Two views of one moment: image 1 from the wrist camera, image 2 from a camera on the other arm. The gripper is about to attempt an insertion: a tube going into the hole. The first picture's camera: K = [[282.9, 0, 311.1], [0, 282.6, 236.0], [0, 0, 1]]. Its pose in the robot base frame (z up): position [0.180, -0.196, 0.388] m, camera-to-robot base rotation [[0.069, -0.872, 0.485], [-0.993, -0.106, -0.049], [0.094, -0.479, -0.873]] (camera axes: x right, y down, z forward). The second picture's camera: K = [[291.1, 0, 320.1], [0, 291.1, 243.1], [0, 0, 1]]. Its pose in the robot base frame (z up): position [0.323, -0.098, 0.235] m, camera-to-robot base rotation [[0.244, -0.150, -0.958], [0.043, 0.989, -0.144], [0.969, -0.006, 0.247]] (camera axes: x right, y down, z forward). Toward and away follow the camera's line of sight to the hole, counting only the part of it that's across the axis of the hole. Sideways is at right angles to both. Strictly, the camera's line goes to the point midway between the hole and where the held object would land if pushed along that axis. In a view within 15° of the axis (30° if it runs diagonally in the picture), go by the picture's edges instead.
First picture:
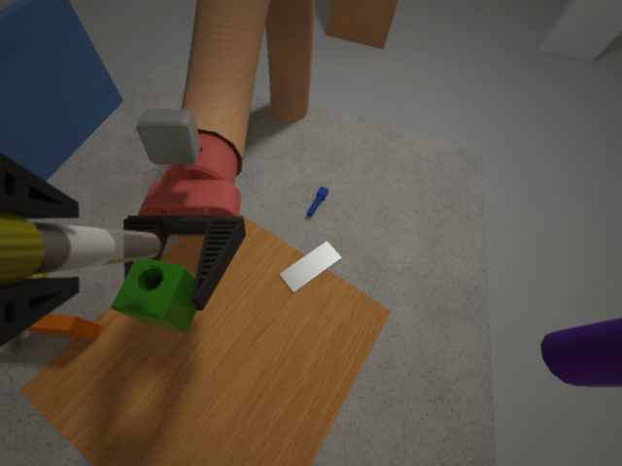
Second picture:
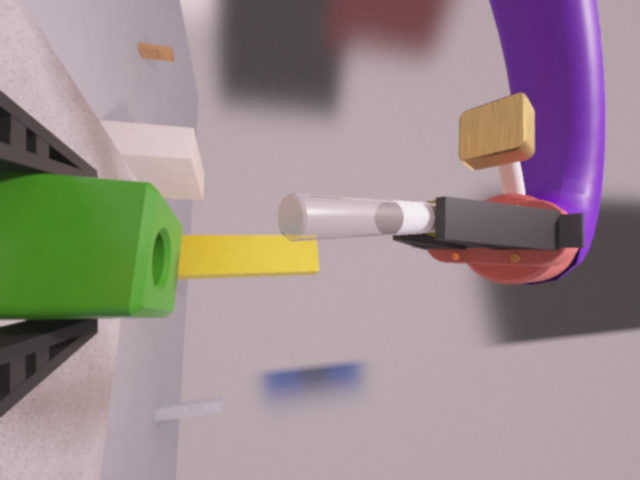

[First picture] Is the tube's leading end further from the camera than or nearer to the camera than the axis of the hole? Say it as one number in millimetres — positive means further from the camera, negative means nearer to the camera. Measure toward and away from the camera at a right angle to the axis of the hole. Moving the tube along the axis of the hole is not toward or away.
-6.9
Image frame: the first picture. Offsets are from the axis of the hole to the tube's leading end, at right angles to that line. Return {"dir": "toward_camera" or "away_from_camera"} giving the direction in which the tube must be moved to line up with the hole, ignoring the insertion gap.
{"dir": "away_from_camera"}
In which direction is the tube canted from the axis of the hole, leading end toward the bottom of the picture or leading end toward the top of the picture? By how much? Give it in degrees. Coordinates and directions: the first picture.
17 degrees up
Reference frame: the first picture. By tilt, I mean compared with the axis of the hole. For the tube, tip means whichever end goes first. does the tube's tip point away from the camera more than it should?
yes
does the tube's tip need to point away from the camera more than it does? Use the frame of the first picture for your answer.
no
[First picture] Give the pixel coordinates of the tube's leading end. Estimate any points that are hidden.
x=147, y=245
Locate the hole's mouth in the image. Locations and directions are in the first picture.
x=149, y=278
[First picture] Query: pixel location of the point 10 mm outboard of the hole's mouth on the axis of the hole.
x=141, y=272
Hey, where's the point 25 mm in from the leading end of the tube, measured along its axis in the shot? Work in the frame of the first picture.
x=124, y=246
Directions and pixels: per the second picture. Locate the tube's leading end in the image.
x=289, y=217
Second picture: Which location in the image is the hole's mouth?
x=162, y=259
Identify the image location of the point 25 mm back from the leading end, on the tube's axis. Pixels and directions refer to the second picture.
x=348, y=217
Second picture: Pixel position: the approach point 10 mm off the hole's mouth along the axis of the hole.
x=201, y=260
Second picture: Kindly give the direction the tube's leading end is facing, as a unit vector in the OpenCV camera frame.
[-0.75, 0.06, -0.66]
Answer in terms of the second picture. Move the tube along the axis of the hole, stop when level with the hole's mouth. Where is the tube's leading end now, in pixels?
x=159, y=209
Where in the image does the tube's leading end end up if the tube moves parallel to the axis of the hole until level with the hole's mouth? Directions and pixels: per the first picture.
x=172, y=270
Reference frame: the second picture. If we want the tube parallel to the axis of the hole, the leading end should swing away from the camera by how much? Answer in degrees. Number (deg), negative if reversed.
28
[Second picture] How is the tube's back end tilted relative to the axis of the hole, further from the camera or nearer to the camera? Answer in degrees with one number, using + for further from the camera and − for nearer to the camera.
28
